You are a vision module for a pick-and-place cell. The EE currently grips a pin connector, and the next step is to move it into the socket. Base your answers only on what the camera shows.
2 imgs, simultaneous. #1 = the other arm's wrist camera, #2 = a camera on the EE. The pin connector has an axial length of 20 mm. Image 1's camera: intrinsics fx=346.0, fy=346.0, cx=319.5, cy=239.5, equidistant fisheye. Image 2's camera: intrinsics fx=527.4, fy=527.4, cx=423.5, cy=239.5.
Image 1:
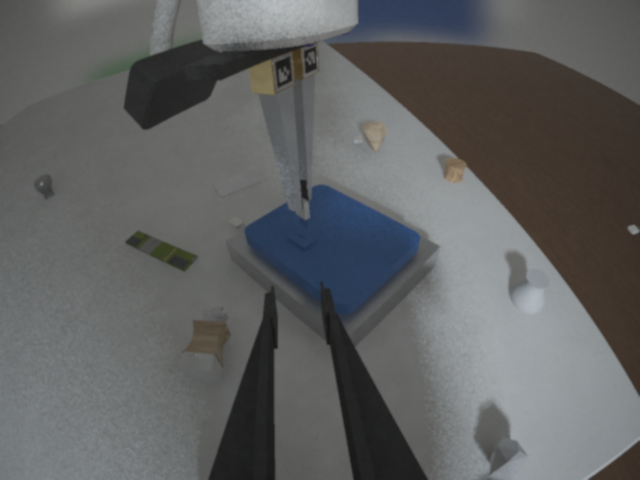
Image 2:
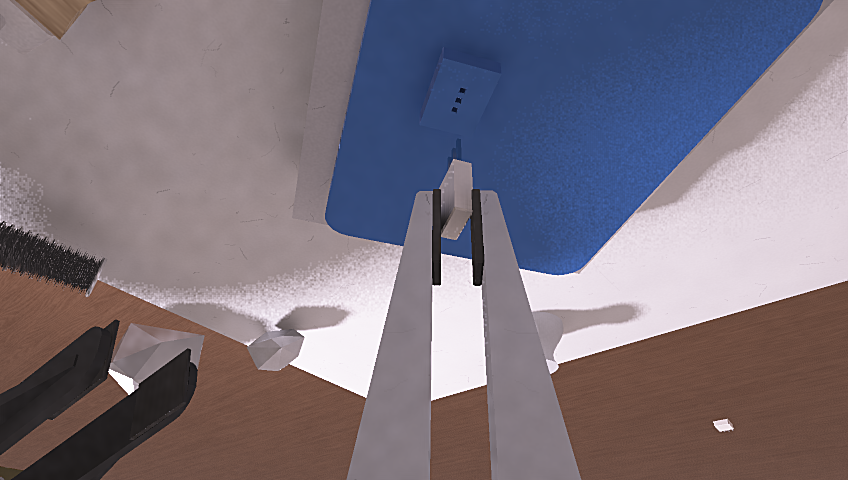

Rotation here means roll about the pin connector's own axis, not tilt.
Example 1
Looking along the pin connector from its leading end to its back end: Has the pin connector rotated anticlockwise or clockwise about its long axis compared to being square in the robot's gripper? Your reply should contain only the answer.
Anticlockwise
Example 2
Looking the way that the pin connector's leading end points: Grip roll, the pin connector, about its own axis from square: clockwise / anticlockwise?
Clockwise
